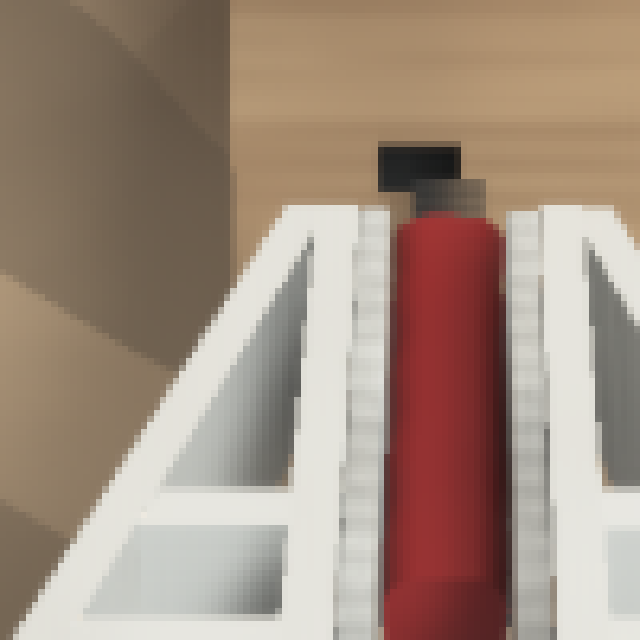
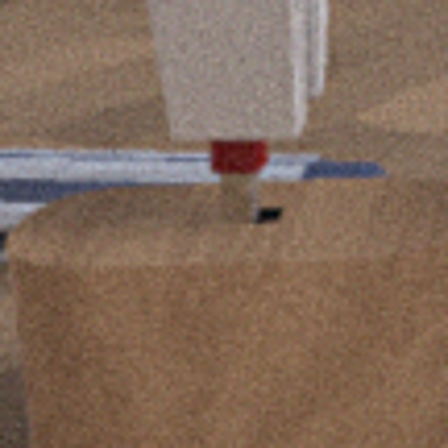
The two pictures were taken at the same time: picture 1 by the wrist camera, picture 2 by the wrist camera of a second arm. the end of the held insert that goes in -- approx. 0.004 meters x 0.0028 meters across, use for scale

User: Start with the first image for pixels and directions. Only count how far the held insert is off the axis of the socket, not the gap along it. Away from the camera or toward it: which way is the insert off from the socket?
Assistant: away

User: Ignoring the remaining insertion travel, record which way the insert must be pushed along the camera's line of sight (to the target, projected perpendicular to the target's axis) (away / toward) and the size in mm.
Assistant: Toward, 1.7 mm

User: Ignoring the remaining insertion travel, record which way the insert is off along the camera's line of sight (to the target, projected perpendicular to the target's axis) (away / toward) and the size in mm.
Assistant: Away, 1.7 mm

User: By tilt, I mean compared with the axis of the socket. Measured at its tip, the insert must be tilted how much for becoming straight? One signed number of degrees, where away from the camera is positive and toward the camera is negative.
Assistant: -2°

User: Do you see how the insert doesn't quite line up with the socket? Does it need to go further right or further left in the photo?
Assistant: It needs to go further left.
